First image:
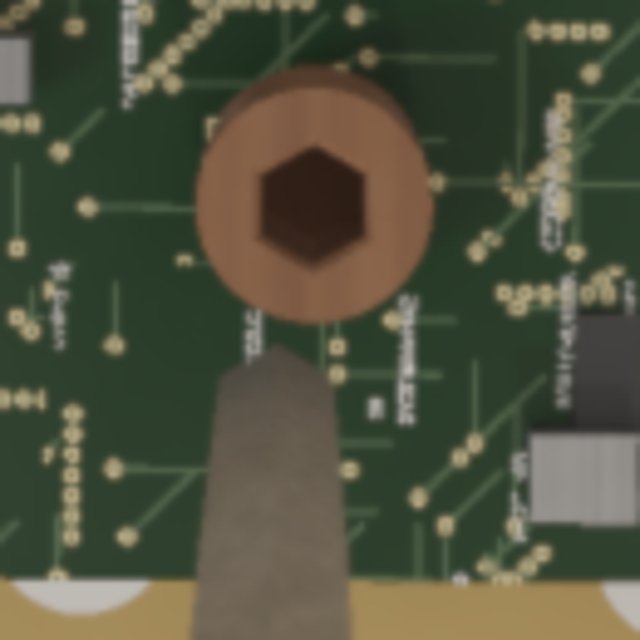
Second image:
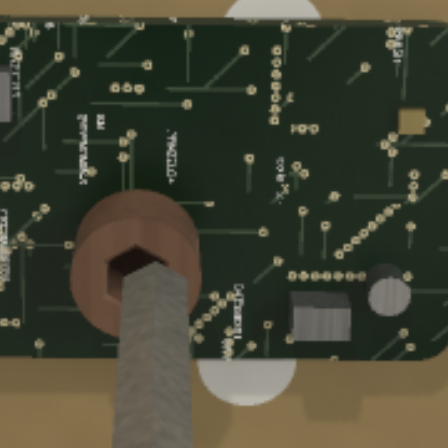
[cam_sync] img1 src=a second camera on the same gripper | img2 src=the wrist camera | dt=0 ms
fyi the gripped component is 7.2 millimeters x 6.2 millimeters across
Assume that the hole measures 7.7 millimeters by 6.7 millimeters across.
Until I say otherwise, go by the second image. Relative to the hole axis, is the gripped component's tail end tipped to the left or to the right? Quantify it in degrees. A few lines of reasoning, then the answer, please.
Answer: Tip at (155, 292)
20 mm back along its center line: (153, 396)
If it were straight, that would be at (153, 389)
The difference has a component of 0.1 px to the right
At about 11.88 px/mm, that's 0.1 / 11.88 = 0.0 mm
Its tail end leans asin(0.0 / 20) = 0° that way
So: 0°
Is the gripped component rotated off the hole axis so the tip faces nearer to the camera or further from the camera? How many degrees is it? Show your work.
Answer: If it were straight, the gripped component would be seen about 24° from end-on
It's seen about 26° from end-on
Its tail end leans 26 - 24 = 2° further from the camera, so its tip points nearer to the camera
So: 2° nearer
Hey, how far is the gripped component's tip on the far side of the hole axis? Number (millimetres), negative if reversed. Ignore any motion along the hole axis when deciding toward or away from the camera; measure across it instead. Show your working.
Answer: Tip at (155, 292), hole at (135, 279)
Gap along the axis ≈ 20.0 mm
Pushed straight in, it lands at (156, 220)
Its miss has a component of 60.1 px nearer to the camera
Scale that way ≈ 8.28 px/mm
Offset = 60.1 / 8.28 = 7.3 mm
So: -7.3
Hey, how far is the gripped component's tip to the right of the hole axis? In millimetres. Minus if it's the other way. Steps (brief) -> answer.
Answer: Tip at (155, 292), hole at (135, 279)
Gap along the axis ≈ 20.0 mm
Pushed straight in, it lands at (156, 220)
Its miss has a component of 18.3 px to the right
Scale that way ≈ 8.89 px/mm
Offset = 18.3 / 8.89 = 2.1 mm
So: 2.1
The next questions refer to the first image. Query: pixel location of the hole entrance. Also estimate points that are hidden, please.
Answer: (314, 205)
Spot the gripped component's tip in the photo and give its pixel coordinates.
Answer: (275, 407)
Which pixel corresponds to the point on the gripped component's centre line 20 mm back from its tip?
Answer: (273, 511)
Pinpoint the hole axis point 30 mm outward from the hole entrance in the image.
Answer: (320, 323)
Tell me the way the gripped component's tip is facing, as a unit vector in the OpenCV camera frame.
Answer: [-0.01, -0.02, 1.00]
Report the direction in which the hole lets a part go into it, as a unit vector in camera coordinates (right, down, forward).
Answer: [-0.01, -0.05, 1.00]
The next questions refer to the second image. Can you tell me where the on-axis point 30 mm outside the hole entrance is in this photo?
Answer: (129, 408)
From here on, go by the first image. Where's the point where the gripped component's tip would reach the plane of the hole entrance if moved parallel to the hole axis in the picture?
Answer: (277, 318)
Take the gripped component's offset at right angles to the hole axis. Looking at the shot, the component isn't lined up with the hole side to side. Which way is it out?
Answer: Left
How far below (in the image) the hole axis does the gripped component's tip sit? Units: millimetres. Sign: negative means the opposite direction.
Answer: 7.2
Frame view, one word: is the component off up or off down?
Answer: down
